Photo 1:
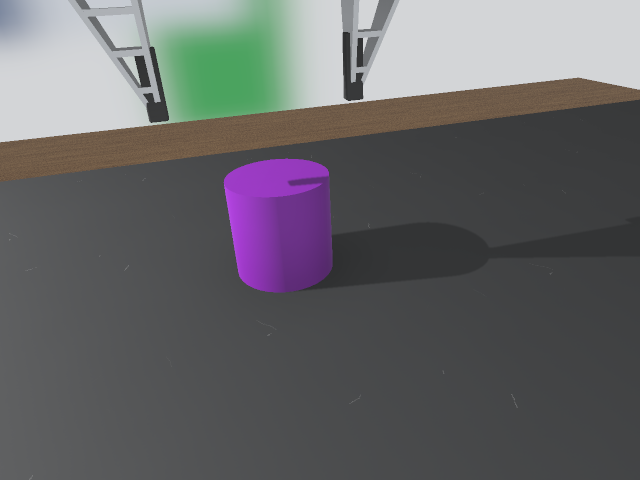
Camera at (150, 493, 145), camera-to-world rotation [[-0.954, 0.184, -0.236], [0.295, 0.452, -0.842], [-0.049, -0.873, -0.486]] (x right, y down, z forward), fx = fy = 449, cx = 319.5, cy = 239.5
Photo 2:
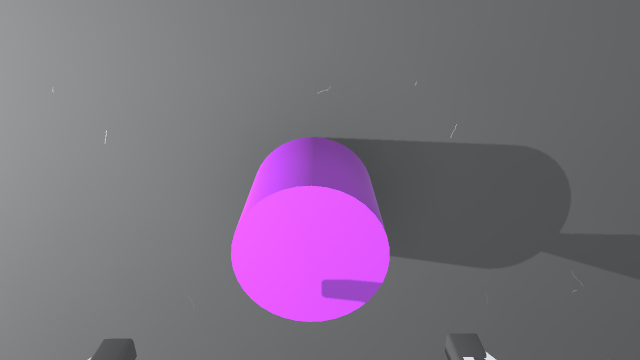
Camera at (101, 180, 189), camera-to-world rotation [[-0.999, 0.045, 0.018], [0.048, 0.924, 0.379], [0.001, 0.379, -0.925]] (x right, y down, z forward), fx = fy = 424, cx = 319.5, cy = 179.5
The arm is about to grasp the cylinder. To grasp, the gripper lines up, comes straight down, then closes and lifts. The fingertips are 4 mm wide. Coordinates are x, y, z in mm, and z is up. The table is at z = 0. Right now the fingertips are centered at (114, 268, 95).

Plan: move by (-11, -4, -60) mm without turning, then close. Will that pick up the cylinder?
Yes

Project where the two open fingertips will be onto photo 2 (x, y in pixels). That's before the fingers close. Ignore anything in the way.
(218, 230) and (433, 227)

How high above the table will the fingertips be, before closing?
35 mm

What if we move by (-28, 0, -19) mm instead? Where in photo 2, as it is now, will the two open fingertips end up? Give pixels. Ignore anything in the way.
(243, 300) and (514, 295)

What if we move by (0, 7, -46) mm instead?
(186, 273) and (411, 269)
